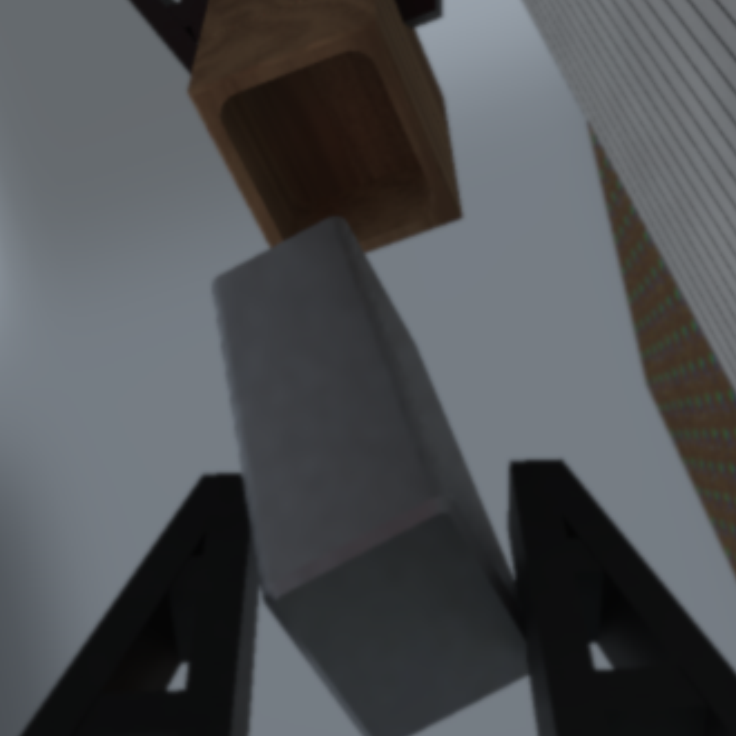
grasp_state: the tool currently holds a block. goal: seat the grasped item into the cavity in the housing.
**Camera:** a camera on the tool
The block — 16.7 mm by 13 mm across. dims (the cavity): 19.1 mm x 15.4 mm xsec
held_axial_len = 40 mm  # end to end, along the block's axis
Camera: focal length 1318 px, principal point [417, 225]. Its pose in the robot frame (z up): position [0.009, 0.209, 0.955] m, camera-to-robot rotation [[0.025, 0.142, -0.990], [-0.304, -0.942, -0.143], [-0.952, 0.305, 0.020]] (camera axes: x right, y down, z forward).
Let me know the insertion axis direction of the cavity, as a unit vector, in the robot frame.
[-0.92, 0.37, -0.09]
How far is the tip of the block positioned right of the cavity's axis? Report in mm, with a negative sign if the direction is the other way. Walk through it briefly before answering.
Tip at [316, 315], cavity at [329, 159]
Gap along the axis ≈ 13.6 mm
Pushed straight in, it lands at [318, 236]
Its miss has a component of 9.2 px left
Scale that way ≈ 10.43 px/mm
Offset = 9.2 / 10.43 = 0.9 mm
Final answer: -0.9
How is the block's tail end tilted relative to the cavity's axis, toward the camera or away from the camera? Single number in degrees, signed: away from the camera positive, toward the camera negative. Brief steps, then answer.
Tip at [316, 315]
30 mm back along its center line: [380, 529]
If it were straight, that would be at [308, 560]
The difference has a component of 26.3 px toward the camera
At about 10.71 px/mm, that's 26.3 / 10.71 = 2.5 mm
Its tail end leans asin(2.5 / 30) = 5° that way, so its tip points away from the camera
Final answer: -5
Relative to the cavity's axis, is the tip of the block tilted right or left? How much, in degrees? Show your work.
Tip at [316, 315]
30 mm back along its center line: [380, 529]
If it were straight, that would be at [308, 560]
The difference has a component of 70.6 px right
At about 14.49 px/mm, that's 70.6 / 14.49 = 4.9 mm
Its tail end leans asin(4.9 / 30) = 9° that way, so its tip points left
Final answer: left, 9 deg
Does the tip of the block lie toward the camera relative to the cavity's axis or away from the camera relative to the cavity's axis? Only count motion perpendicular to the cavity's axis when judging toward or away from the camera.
away
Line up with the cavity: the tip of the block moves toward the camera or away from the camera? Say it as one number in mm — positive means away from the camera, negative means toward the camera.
-8.6
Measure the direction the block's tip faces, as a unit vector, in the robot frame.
[-0.93, 0.35, 0.09]
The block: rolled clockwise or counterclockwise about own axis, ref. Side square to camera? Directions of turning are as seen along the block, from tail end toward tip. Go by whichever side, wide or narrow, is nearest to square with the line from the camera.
counterclockwise
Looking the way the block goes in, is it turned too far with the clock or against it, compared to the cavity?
Against it
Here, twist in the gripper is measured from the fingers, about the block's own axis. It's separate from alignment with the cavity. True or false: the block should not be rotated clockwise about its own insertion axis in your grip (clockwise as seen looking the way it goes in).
False
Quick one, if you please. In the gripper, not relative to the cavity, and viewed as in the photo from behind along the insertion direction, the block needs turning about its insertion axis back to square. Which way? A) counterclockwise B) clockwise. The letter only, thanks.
B
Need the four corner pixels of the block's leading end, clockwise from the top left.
[216, 280], [335, 217], [410, 348], [297, 407]
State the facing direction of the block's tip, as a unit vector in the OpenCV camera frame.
[-0.21, -0.43, 0.88]
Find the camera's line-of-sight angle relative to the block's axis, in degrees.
31 deg
